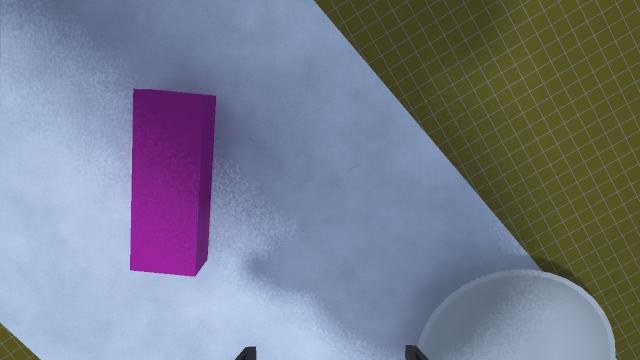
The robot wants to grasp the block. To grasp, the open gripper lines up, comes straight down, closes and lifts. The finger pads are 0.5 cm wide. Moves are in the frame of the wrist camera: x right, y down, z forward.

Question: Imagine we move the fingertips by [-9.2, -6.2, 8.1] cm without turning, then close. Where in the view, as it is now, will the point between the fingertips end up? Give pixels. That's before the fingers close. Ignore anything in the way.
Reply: [164, 187]

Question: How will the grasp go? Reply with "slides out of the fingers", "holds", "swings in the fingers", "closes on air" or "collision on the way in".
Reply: holds
